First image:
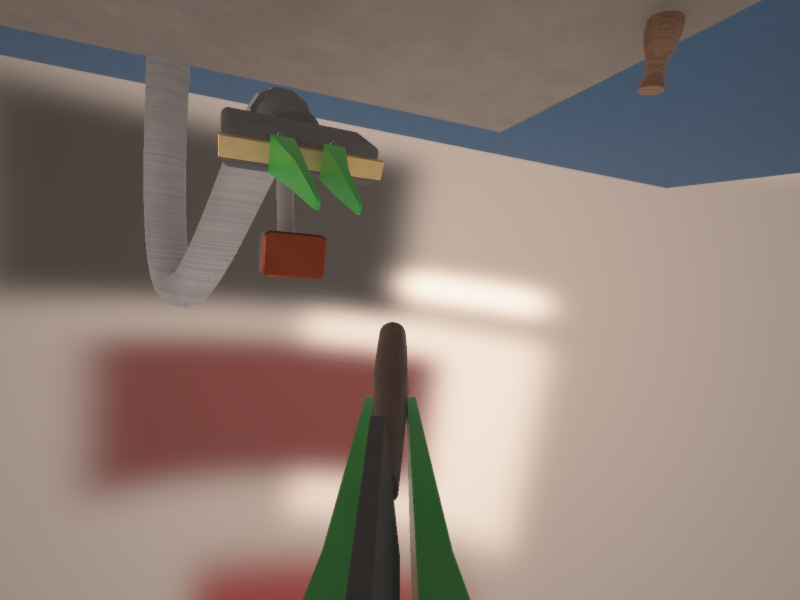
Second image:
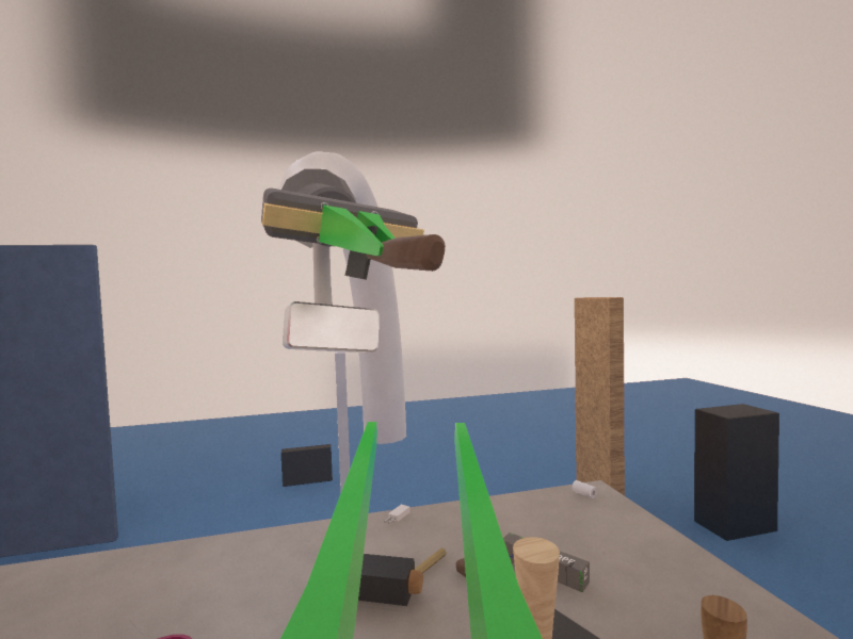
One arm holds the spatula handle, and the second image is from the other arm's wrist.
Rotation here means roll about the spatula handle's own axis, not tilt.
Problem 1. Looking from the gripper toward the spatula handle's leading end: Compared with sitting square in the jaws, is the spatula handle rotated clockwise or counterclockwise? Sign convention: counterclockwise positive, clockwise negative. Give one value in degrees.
6

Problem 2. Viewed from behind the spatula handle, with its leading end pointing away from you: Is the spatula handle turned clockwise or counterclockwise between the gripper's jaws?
counterclockwise

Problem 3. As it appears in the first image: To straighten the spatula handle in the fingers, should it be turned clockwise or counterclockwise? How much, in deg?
6° clockwise

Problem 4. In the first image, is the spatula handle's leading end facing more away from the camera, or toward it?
away

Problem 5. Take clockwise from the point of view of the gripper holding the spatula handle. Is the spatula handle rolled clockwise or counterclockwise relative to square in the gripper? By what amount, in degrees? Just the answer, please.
6° counterclockwise
